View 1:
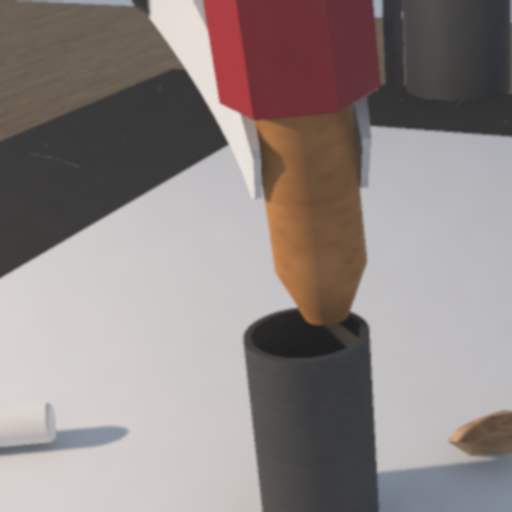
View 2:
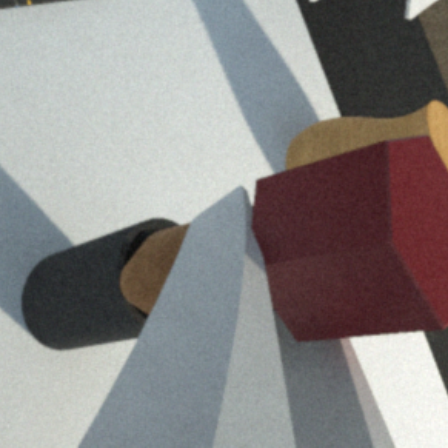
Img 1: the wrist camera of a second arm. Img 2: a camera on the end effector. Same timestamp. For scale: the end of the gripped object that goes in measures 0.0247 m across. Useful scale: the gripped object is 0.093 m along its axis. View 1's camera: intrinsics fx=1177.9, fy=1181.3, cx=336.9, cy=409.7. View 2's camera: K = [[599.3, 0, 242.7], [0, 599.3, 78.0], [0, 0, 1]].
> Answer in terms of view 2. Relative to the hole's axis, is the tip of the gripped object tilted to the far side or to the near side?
Near side

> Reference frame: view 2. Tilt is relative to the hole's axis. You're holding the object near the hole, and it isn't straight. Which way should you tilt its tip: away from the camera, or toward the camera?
away

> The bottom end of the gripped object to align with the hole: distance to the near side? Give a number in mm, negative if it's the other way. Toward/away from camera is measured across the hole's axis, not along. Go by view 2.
-10.8

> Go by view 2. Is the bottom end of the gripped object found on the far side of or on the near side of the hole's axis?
Near side

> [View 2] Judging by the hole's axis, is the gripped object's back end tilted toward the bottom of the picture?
Yes

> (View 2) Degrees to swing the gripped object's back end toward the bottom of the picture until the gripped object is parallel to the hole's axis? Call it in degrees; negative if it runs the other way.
-2.1
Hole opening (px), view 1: (306,332)
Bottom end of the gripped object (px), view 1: (327,315)
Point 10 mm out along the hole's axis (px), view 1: (303,298)
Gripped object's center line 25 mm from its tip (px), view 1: (316,228)
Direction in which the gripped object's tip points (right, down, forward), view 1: [0.11, 0.86, 0.50]
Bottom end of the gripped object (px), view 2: (136,282)
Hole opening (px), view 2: (164,273)
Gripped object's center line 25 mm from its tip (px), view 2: (196,270)
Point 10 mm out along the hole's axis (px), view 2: (185,267)
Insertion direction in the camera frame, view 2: [-0.71, 0.36, 0.61]
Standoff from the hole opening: 0.4 mm
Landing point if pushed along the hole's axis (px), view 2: (136,282)
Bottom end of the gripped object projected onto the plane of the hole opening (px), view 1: (327,316)

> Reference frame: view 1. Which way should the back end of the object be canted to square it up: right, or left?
It should be canted right.

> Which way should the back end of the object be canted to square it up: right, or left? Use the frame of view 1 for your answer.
It should be canted right.
